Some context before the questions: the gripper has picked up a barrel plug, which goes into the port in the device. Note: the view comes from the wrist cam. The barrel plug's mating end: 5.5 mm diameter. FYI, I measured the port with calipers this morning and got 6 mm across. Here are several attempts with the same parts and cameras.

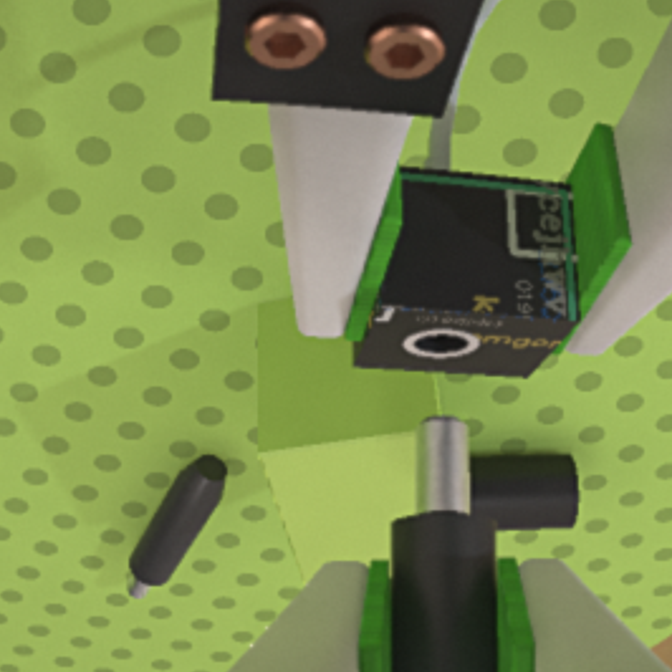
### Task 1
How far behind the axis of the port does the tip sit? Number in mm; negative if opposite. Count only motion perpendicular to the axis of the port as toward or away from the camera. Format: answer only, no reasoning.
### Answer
-0.1
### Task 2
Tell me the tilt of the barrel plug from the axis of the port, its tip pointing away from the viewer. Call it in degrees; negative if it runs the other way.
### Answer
0
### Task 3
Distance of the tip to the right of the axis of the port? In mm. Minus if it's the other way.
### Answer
-0.1

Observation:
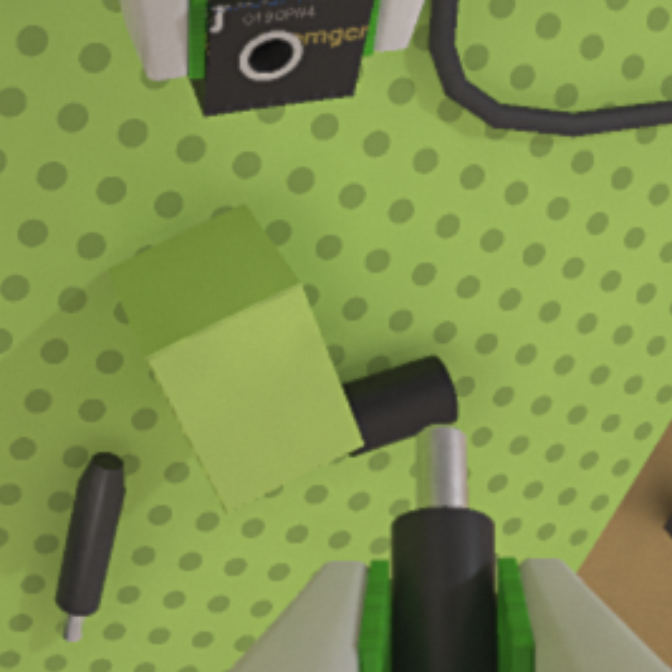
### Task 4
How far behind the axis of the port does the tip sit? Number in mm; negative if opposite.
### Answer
+9.1
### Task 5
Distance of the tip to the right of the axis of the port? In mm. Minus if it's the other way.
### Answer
+0.3

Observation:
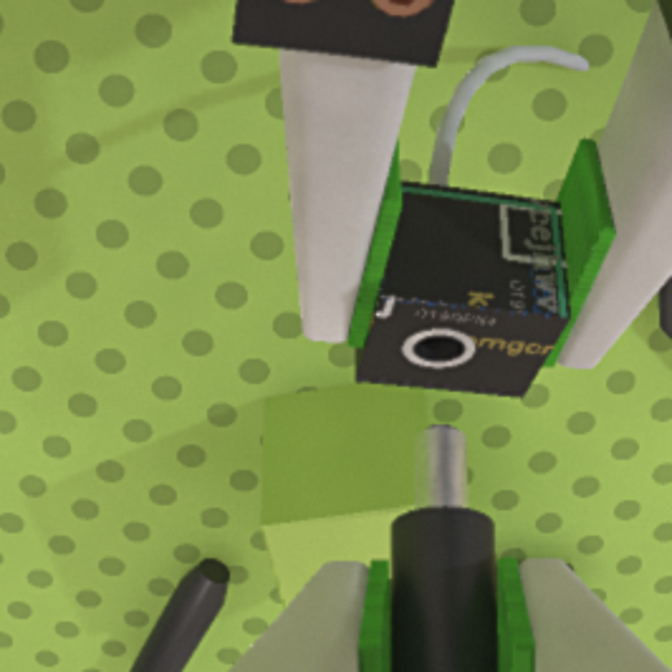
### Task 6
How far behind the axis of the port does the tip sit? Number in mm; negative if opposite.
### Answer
0.0
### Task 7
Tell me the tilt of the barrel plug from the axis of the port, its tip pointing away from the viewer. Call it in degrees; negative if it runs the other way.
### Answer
0
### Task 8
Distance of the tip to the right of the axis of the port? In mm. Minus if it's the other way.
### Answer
0.0

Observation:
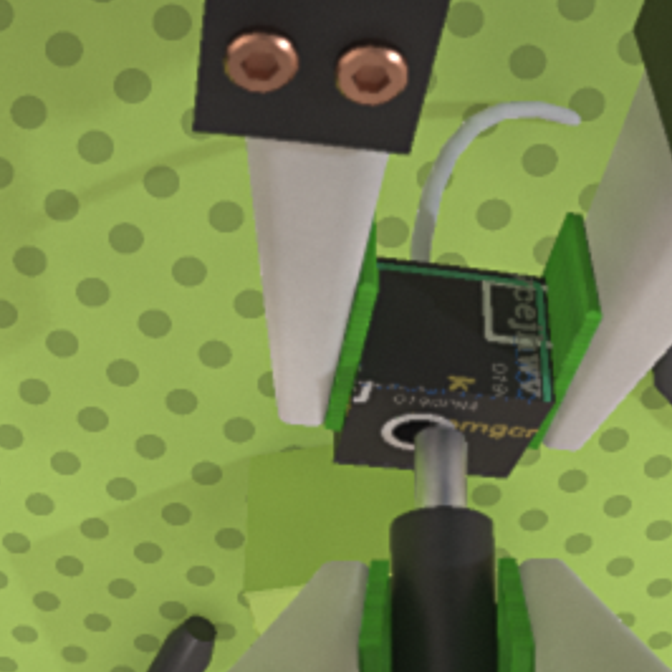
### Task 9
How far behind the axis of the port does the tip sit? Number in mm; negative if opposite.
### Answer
0.0
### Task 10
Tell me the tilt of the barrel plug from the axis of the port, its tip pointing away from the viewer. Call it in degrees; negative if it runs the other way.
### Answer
-1
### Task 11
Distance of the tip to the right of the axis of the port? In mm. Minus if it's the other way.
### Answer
+2.2

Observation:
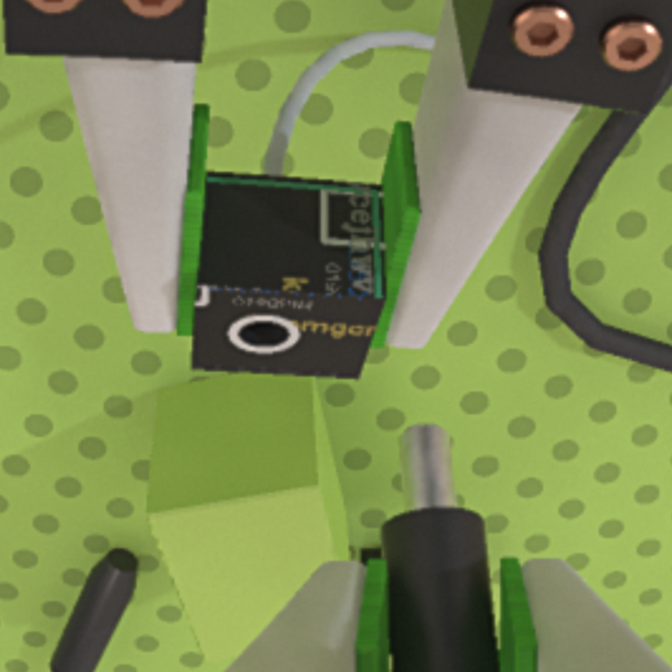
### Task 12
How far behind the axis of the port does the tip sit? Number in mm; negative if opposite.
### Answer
-2.5
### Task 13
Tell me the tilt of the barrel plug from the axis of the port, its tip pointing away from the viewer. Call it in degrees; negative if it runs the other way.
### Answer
-1
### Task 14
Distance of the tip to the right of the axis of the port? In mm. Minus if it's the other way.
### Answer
+17.4

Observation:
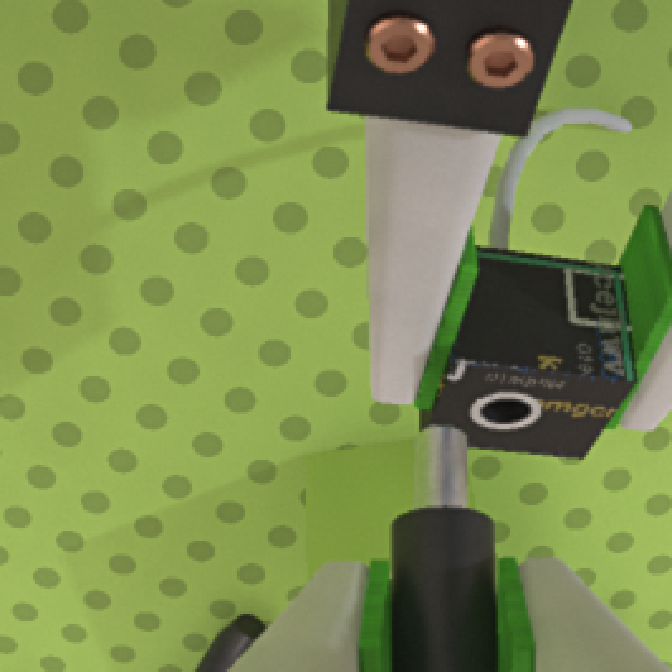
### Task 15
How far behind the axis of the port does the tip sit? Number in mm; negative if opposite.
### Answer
-5.0
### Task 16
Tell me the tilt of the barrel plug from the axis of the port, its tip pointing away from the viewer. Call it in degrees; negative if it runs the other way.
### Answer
-2
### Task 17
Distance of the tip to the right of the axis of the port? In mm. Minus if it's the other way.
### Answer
-7.2

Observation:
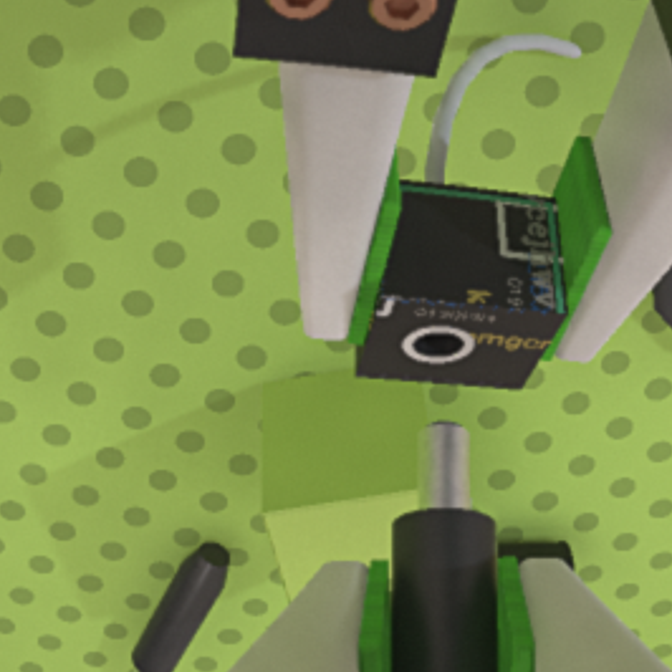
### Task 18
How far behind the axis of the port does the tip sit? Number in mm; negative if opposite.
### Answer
-3.0
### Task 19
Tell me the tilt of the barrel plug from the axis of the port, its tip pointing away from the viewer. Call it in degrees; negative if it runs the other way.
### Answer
-1
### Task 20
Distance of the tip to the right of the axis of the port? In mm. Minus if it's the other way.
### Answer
+0.2

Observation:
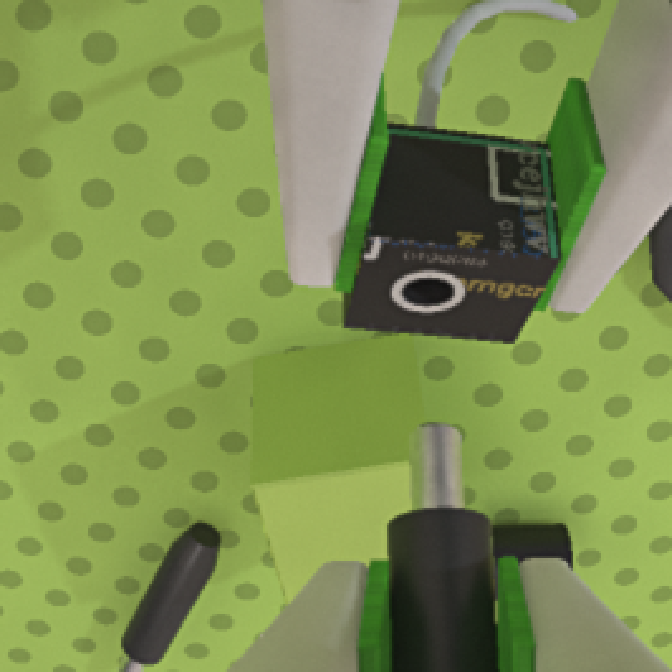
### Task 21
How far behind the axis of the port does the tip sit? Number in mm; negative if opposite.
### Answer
+3.8
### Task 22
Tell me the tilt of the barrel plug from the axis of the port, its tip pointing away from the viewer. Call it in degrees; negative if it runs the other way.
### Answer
-1
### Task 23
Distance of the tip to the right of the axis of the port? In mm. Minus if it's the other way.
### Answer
+0.2
